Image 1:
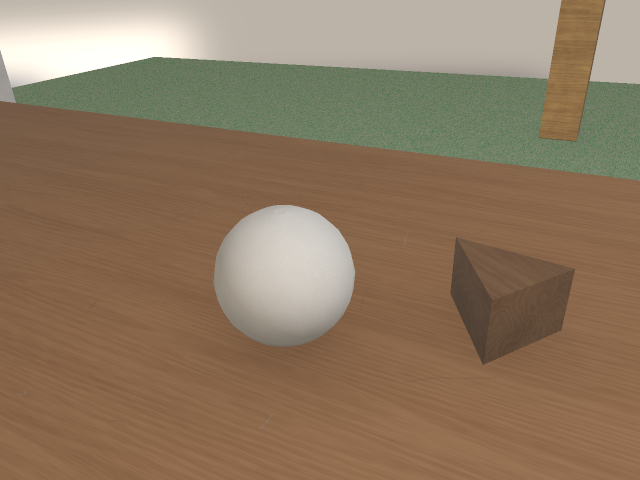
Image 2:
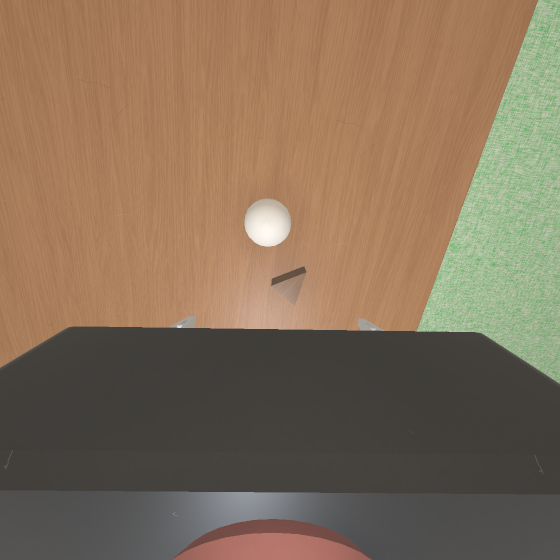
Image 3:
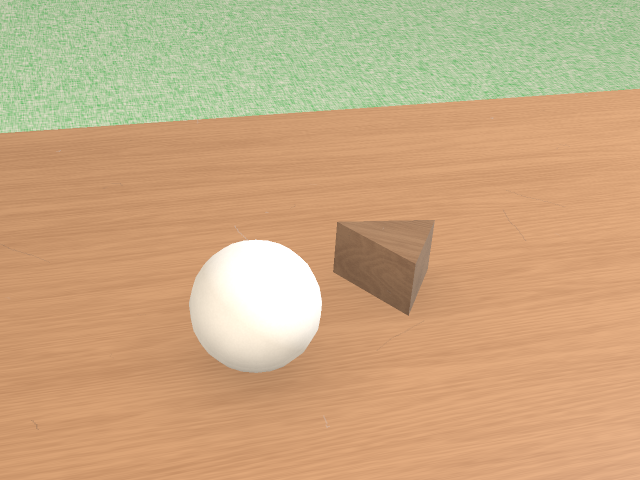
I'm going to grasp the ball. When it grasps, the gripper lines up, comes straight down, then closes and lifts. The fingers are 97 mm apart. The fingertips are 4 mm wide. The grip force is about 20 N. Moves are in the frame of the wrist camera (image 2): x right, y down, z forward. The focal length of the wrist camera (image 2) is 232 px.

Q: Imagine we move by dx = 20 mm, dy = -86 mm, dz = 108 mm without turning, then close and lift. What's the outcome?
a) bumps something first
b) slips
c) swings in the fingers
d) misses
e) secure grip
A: a
